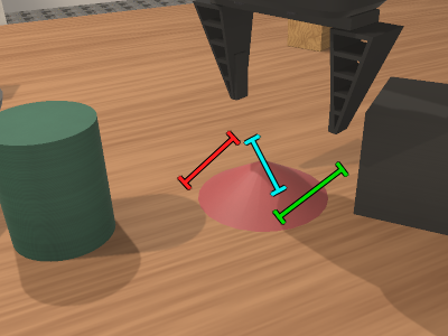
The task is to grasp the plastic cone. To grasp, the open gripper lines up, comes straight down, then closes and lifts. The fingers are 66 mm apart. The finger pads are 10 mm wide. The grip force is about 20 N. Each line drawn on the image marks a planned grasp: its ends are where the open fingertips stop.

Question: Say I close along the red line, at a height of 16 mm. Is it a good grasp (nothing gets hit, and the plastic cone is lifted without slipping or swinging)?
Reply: No.
